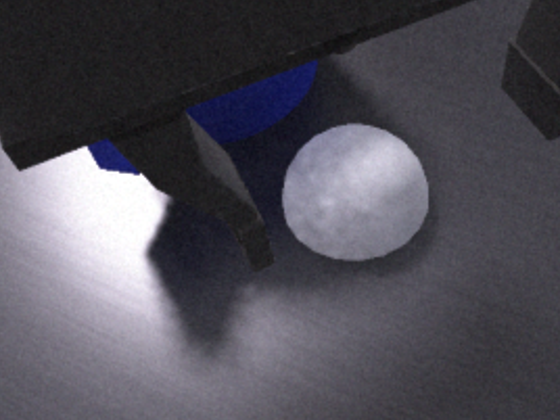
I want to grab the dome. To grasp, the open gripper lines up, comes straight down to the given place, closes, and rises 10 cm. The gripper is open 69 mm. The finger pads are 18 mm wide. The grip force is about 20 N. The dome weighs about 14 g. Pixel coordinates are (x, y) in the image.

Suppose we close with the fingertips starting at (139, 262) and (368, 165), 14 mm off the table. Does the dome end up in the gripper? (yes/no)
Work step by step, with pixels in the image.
Way in: a finger hits the dome at (368, 147).
Answer: no
